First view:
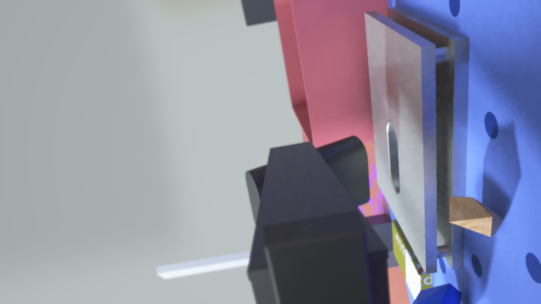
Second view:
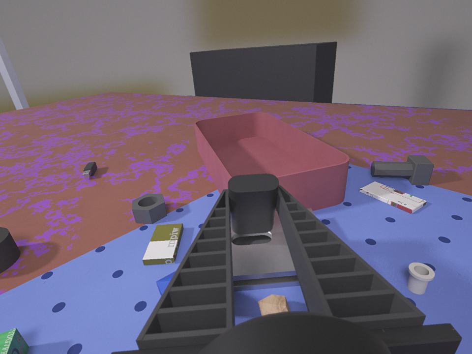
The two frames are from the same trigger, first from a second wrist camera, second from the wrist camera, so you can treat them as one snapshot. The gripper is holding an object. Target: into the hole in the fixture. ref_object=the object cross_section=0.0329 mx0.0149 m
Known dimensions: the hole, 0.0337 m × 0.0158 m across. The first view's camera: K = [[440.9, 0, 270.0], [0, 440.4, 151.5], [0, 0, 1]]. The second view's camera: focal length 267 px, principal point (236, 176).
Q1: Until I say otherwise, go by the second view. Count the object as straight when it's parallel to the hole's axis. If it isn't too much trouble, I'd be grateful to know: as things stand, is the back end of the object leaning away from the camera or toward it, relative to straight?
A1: Toward

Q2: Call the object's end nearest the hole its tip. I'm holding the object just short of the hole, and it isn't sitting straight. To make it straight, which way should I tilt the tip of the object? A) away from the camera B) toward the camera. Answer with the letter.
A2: B

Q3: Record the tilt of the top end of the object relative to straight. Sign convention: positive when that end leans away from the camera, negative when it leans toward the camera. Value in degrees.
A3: -20°

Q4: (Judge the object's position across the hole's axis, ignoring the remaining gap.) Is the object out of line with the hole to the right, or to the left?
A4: right

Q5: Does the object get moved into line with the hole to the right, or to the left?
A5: left

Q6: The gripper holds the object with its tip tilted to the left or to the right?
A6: The tip is tilted to the left.

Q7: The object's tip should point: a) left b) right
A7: b

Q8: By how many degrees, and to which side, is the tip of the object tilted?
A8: 2° to the left

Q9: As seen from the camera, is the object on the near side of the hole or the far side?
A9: near

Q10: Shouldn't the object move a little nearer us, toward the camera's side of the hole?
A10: No

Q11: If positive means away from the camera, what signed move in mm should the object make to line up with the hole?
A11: +5.7 mm
